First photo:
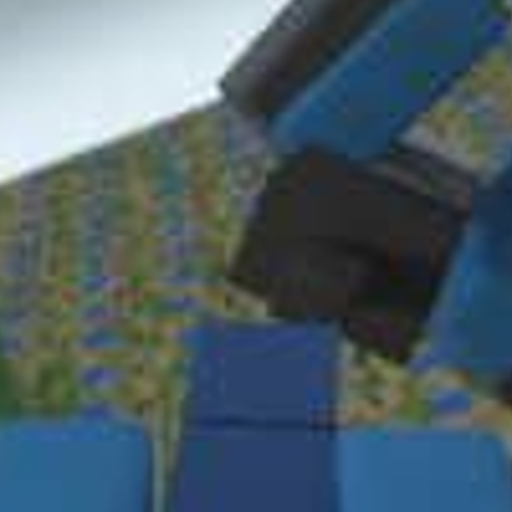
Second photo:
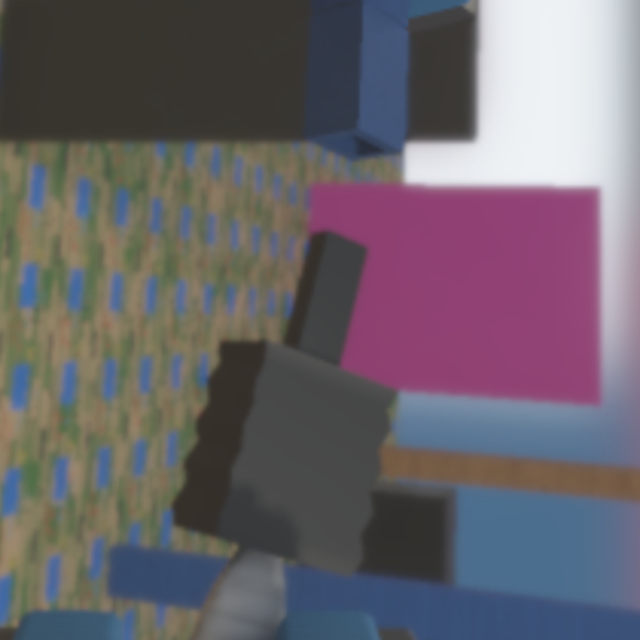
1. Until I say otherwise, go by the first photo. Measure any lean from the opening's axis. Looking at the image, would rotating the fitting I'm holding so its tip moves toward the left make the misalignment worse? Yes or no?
Yes
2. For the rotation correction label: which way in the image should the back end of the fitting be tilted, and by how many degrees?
Left, 10°
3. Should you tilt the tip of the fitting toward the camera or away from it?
away
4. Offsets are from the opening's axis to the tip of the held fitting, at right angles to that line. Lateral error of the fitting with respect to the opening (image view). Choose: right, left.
Right
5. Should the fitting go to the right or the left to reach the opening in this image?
The left
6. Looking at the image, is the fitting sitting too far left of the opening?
No
